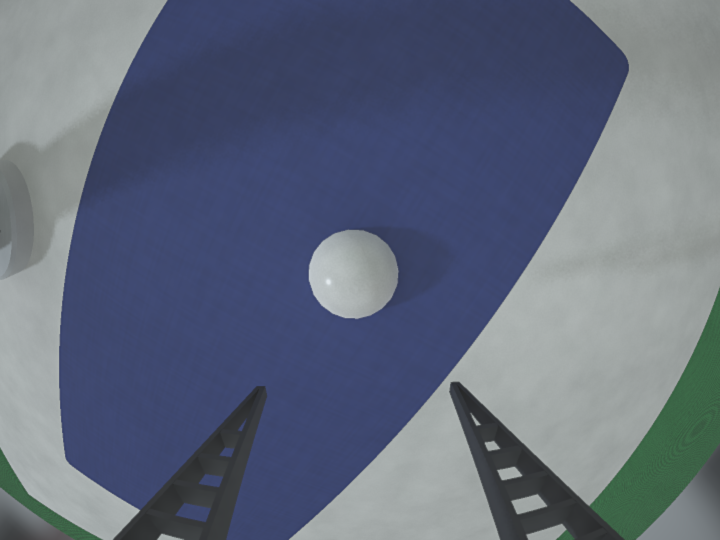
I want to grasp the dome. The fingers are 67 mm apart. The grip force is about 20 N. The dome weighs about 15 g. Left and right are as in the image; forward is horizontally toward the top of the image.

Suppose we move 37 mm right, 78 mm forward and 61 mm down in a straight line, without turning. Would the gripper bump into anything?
No
